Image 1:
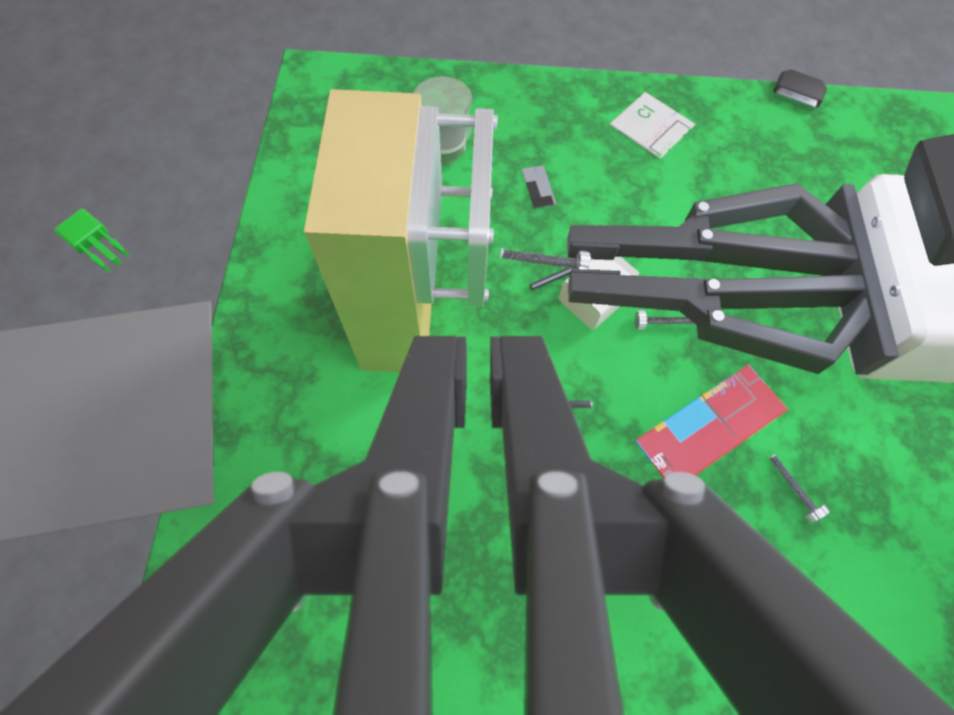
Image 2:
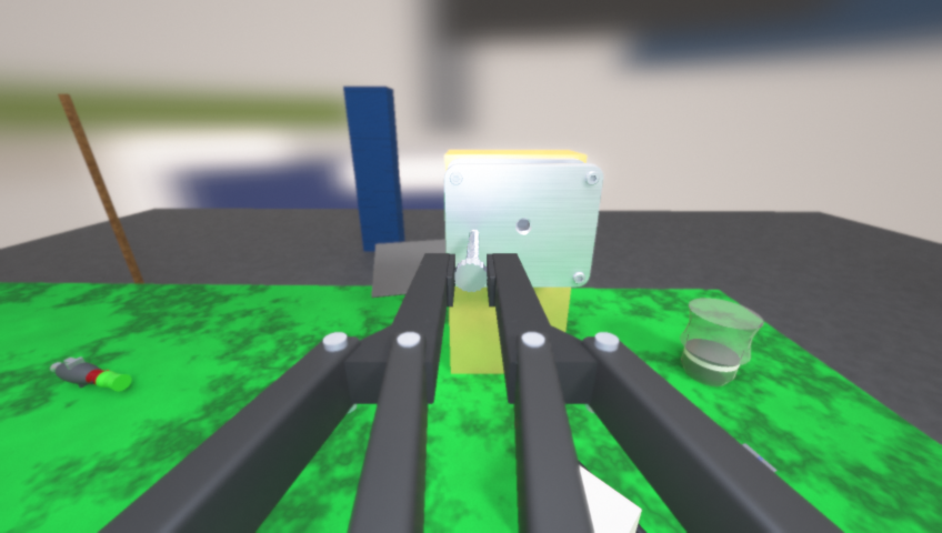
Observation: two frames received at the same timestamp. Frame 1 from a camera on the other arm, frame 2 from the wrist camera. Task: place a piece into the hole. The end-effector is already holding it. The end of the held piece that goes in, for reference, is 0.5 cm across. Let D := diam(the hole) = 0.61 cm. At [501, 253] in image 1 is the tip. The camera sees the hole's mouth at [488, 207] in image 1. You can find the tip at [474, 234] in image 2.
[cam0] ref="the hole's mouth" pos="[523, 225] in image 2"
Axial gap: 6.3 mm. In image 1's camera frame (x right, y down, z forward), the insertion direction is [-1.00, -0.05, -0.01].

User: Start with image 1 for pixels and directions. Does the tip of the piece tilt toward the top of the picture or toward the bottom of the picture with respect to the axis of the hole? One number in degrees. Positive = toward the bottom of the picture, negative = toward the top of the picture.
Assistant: -5
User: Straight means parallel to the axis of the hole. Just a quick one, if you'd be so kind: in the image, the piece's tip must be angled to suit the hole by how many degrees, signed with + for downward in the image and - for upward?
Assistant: +5°
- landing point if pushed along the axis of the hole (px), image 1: [486, 252]
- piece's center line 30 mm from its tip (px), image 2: [471, 266]
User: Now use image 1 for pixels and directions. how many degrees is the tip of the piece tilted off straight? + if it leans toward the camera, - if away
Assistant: +4°
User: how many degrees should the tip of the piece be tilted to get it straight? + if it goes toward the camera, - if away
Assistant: -4°
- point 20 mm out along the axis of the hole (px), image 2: [530, 239]
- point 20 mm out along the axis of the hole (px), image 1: [532, 209]
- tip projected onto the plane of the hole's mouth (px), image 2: [474, 230]
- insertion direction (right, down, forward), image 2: [0.00, -0.38, 0.92]
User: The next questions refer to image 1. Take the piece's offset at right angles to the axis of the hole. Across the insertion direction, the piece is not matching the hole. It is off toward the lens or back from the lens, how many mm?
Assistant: Toward the lens, 12 mm.
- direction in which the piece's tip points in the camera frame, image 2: [0.04, -0.48, 0.88]
